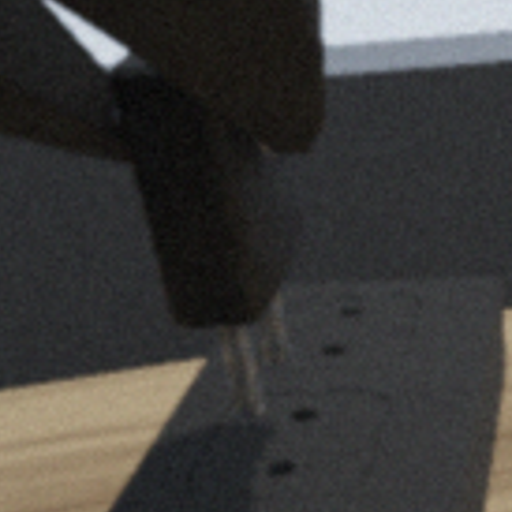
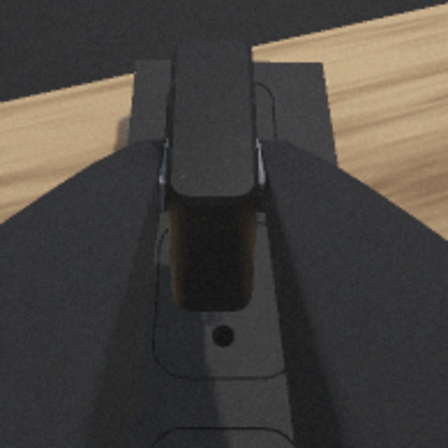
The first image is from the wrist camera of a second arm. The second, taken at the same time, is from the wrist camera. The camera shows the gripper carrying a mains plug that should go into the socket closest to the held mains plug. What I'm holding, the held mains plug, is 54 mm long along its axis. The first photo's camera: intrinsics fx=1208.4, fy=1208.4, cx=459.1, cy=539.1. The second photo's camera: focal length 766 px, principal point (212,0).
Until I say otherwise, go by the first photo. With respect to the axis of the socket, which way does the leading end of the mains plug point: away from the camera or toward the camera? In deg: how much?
away, 1°
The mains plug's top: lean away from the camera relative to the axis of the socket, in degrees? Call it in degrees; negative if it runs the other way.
-1
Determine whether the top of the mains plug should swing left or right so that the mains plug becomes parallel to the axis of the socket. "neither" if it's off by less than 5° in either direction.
neither
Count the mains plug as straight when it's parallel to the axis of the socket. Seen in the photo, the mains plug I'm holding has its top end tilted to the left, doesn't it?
Yes
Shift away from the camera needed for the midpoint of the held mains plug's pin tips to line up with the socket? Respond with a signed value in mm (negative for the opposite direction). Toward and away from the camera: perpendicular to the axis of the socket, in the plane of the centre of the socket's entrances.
0.3
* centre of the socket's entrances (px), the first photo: (292,440)
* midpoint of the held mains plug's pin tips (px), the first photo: (265,385)
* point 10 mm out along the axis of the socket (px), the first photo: (283,387)
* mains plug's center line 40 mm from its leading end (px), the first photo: (212,138)
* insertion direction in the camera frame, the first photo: [0.08, 0.84, 0.54]
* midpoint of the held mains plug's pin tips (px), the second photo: (212,272)
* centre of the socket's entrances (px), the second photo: (222,293)
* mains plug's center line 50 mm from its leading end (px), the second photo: (212,126)
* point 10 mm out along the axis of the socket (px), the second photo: (224,270)
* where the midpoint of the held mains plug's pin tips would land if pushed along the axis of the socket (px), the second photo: (211,298)
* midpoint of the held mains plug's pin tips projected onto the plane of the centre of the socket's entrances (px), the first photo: (276,444)
